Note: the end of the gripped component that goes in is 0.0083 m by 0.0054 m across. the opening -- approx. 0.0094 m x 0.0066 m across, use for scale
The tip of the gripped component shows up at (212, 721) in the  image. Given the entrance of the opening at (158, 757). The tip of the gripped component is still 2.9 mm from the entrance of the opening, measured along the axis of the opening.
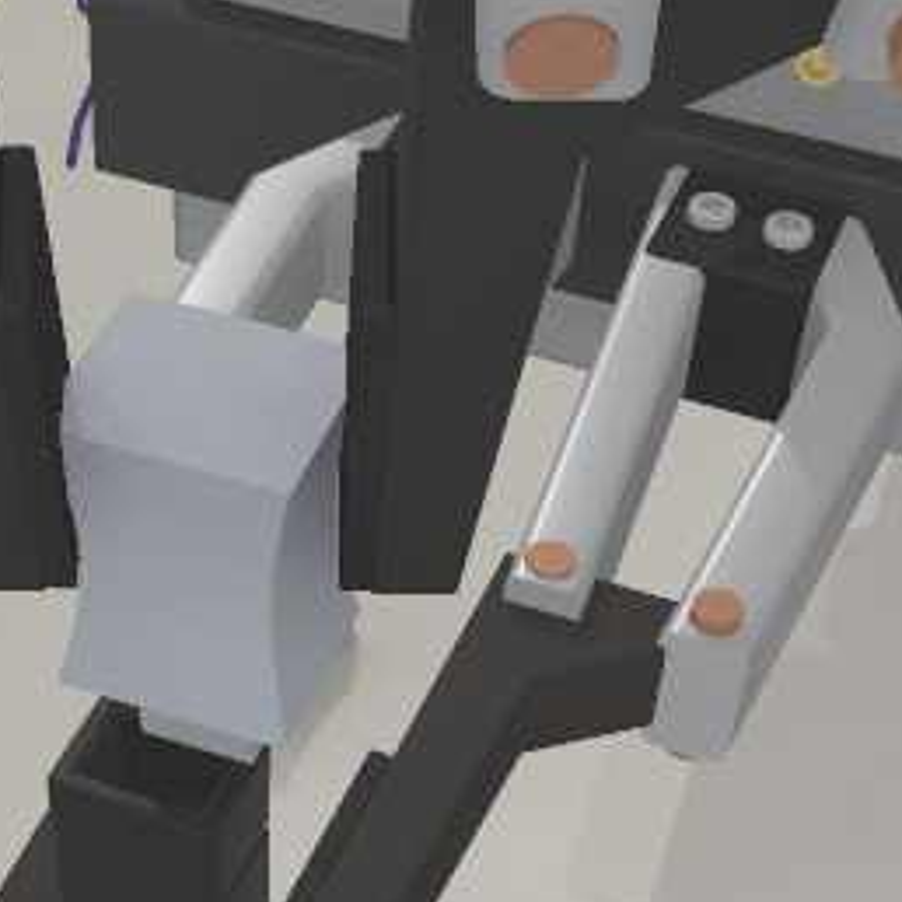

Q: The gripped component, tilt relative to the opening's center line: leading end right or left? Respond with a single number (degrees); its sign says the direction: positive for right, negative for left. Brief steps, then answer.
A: Leading end at (212, 721)
20 mm back along its center line: (208, 501)
If it were straight, that would be at (208, 501)
The difference has a component of 0.0 px left
At about 16.27 px/mm, that's 0.0 / 16.27 = 0.0 mm
Its rear end leans asin(0.0 / 20) = 0° that way
Answer: 0

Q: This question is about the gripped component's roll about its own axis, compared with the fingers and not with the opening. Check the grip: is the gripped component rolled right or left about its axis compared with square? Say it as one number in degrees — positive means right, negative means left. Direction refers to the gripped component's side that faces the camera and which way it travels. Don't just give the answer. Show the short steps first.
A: Across its leading end, its midline runs from (159, 706) to (266, 737)
Square in the fingers, that would run from (155, 721) to (270, 722)
So it's rolled about 21° left
Answer: -21

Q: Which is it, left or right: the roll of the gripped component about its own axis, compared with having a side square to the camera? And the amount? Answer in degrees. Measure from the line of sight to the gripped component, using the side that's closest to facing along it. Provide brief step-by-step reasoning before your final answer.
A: Across its leading end, its midline runs from (159, 706) to (266, 737)
Square to the camera, that would run from (155, 722) to (270, 720)
So it's rolled about 23° left
Answer: 23 deg left

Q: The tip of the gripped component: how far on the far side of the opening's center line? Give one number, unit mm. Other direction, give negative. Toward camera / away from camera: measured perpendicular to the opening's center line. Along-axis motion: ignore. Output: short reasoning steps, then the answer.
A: Leading end at (212, 721), opening at (158, 757)
Gap along the axis ≈ 2.9 mm
Pushed straight in, it lands at (213, 750)
Its miss has a component of 6.1 px away from the camera
Scale that way ≈ 10.79 px/mm
Offset = 6.1 / 10.79 = 0.6 mm
Answer: 0.6
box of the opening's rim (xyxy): [76, 705, 240, 812]
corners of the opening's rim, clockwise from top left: (118, 705), (240, 745), (201, 812), (76, 770)
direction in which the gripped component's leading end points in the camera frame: [0.00, 0.63, 0.77]
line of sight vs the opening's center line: 42 deg
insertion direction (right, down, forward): [0.00, 0.63, 0.77]
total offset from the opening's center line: 3.8 mm
